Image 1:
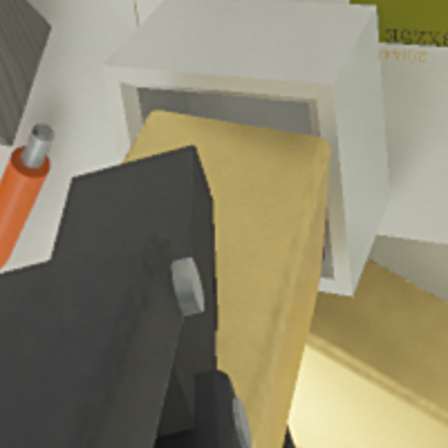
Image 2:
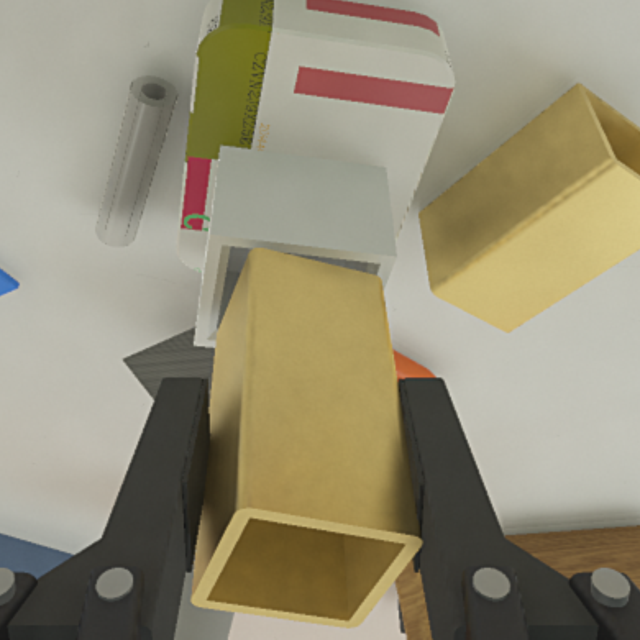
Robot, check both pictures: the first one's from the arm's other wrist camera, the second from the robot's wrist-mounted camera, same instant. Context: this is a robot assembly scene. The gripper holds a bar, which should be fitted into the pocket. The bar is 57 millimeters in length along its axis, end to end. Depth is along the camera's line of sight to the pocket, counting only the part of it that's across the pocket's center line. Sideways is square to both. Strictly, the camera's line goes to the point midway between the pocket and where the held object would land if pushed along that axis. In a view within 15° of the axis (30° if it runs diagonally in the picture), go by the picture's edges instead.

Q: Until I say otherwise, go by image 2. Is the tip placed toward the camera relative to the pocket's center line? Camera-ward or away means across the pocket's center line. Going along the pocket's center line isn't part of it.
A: yes
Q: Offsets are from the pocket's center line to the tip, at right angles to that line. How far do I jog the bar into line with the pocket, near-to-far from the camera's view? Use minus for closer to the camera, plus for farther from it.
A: +2 mm
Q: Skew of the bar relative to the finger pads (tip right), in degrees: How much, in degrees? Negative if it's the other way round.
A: -1
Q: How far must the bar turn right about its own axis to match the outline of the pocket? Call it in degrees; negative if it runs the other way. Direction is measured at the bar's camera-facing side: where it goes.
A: -9
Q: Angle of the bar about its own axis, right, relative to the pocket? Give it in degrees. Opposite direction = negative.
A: 9
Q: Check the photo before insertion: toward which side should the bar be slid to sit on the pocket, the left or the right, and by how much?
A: The left, 2 mm
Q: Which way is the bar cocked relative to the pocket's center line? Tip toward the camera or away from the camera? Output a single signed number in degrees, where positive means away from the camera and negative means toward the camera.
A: 7
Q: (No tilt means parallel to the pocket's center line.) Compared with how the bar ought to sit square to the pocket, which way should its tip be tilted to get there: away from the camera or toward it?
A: Toward it
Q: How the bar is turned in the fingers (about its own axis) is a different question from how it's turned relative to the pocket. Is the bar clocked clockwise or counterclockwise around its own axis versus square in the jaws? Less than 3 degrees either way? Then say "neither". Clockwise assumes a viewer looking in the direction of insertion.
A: clockwise
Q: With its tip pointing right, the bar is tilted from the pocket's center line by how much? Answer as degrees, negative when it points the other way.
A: -1
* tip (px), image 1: x=234, y=201
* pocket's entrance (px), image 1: x=226, y=180
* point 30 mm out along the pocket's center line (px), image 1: x=151, y=299
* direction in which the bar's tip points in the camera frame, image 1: [0.26, -0.38, 0.89]
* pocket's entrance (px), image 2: x=289, y=303
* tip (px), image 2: x=297, y=310
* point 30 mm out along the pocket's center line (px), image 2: x=287, y=427
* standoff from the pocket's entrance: 3 mm
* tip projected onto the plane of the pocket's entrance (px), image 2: x=297, y=297
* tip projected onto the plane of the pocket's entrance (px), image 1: x=241, y=189
